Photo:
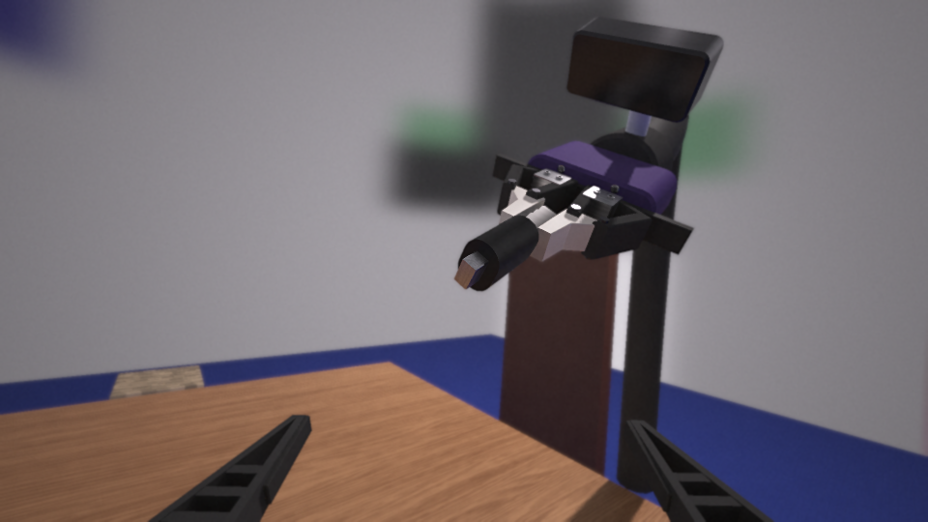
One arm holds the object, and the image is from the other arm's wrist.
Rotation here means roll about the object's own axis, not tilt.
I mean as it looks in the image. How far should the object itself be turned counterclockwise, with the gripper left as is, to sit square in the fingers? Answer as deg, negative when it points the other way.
14
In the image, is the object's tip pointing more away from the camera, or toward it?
Toward
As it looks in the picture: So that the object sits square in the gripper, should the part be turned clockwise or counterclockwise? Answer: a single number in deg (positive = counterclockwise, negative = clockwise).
14
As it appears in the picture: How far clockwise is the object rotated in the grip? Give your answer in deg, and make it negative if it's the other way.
14
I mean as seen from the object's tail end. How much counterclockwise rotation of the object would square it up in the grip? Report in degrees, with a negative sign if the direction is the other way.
-14
